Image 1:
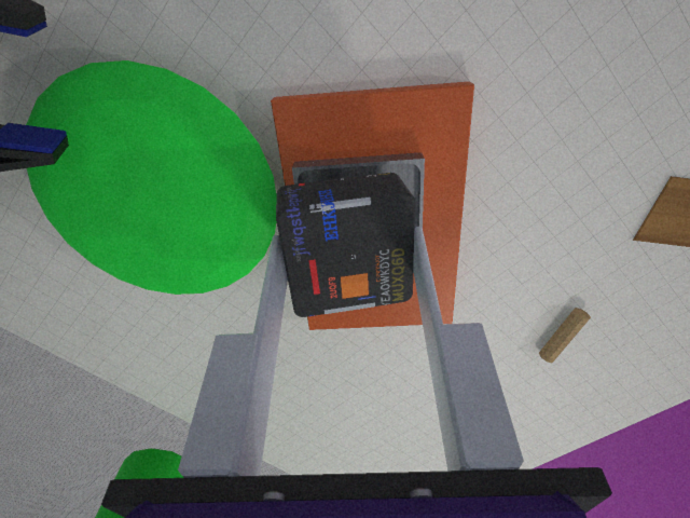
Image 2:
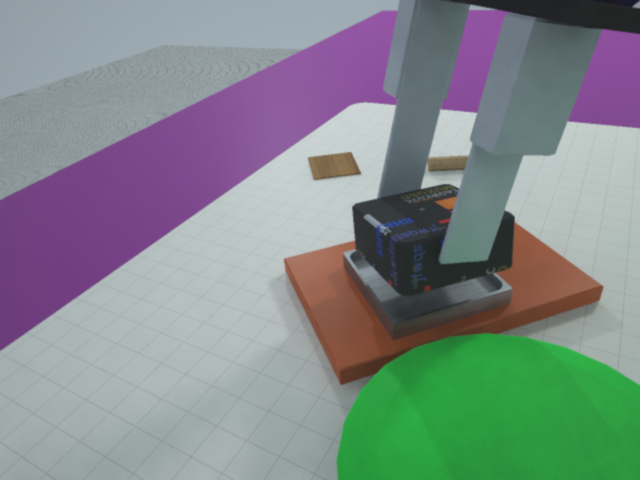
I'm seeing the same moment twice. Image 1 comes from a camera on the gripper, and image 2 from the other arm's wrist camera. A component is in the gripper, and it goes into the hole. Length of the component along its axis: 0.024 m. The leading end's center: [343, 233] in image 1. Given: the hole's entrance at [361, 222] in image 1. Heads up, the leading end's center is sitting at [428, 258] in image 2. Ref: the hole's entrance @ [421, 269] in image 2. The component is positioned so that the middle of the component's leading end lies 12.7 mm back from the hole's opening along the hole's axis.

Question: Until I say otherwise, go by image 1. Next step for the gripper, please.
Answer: Swing the component's tail end 9 deg left, pivoting on its leading end. Move the component 9 mm right. Then guide it straight in.
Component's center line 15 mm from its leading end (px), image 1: [347, 249]
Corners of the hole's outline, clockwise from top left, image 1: [295, 170], [421, 162], [418, 267], [311, 273]
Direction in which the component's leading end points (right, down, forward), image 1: [-0.14, -0.53, 0.83]
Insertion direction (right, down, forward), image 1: [0.02, -0.53, 0.85]
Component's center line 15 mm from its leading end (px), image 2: [428, 228]
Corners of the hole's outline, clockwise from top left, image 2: [346, 253], [442, 228], [508, 287], [394, 321]
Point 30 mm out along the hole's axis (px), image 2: [424, 216]
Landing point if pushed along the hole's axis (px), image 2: [427, 279]
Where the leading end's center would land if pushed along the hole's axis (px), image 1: [343, 220]
